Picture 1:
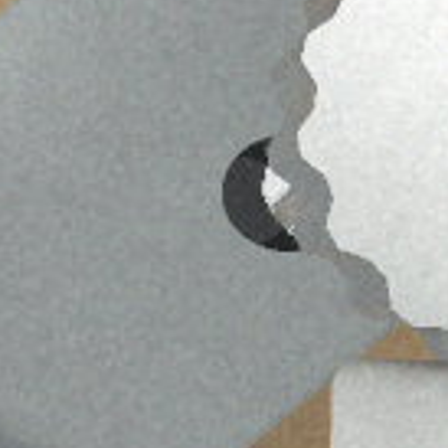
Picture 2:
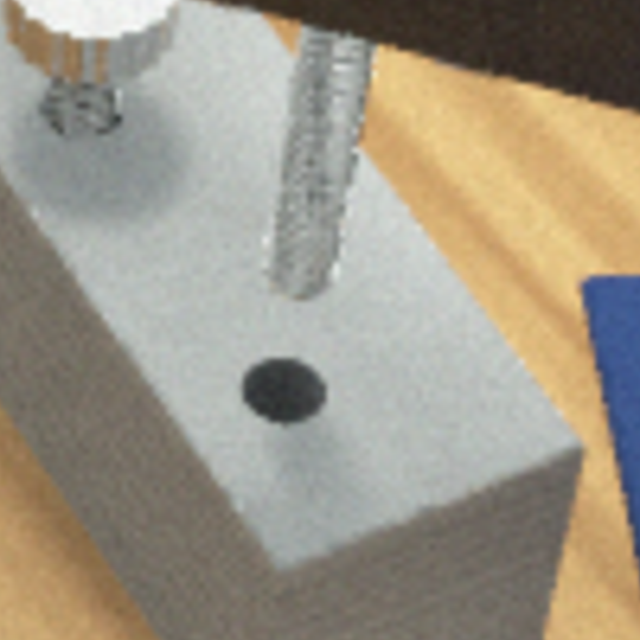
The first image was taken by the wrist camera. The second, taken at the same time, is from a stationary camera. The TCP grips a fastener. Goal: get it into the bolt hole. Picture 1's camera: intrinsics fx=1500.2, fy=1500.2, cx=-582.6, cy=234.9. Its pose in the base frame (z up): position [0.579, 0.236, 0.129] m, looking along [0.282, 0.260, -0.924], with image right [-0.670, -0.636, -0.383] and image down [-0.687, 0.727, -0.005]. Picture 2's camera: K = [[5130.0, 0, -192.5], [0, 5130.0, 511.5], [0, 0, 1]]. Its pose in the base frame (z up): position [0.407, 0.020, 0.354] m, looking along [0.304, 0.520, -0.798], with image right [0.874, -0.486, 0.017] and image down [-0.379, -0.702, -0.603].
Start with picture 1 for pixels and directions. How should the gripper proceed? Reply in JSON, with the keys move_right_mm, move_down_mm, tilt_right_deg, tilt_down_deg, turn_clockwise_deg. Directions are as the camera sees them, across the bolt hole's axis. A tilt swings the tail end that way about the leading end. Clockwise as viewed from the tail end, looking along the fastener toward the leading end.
{"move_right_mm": 0.1, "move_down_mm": -0.1, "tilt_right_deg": 0, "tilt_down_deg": 1, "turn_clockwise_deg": 0}
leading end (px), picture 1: (330, 186)
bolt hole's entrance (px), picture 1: (288, 192)
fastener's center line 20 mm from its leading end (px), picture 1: (427, 159)
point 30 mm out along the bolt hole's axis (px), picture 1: (403, 169)
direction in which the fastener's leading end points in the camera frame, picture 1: [0.38, 0.02, 0.92]
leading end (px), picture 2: (299, 273)
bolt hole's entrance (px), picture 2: (283, 390)
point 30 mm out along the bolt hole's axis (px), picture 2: (319, 146)
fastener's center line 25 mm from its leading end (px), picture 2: (334, 60)
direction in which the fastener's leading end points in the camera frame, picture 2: [-0.03, 0.60, 0.80]
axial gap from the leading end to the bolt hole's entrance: 14.7 mm
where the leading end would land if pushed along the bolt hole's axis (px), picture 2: (282, 389)
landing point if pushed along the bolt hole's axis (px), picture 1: (285, 195)
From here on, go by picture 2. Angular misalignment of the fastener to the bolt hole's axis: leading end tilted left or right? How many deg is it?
left, 1°
